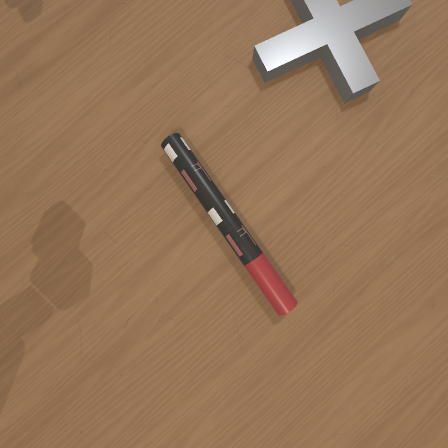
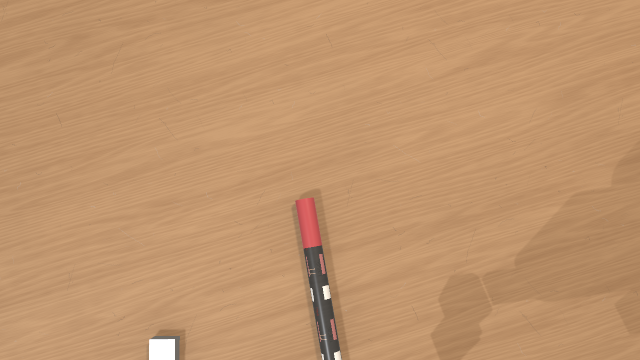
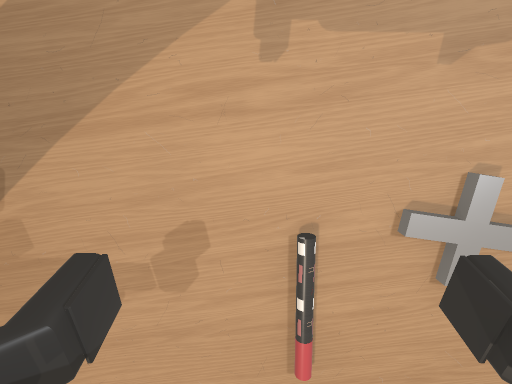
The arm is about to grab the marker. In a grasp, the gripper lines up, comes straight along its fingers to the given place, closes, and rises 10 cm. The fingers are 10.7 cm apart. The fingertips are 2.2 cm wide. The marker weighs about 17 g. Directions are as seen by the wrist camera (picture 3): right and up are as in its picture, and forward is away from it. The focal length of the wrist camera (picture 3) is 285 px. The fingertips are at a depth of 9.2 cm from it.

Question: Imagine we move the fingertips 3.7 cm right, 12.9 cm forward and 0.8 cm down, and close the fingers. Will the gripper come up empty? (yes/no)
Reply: yes

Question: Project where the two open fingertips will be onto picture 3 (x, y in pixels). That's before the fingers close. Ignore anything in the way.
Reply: (246, 239) and (384, 239)

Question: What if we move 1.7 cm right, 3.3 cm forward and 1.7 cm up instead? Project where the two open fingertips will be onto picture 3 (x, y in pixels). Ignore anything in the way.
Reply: (191, 218) and (435, 220)

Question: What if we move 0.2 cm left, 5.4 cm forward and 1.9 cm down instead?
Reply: (164, 283) and (372, 284)

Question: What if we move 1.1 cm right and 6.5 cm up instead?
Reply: (150, 77) and (482, 81)

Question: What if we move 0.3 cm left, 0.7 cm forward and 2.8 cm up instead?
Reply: (116, 192) and (427, 194)

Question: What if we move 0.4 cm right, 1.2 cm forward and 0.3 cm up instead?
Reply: (142, 260) and (436, 261)
